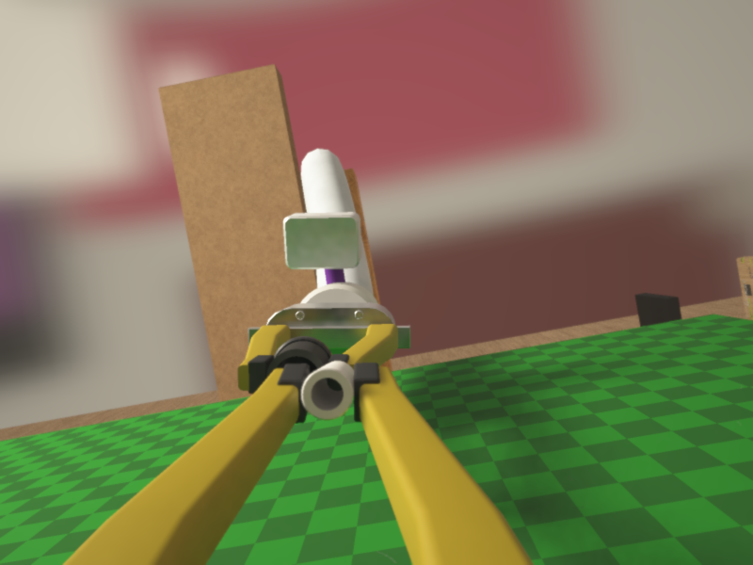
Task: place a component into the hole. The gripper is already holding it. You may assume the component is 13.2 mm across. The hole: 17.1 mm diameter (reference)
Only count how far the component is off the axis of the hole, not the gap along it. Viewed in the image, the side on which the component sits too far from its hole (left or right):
Right

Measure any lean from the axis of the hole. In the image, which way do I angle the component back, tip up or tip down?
Tip up

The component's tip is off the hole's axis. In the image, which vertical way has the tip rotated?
Down
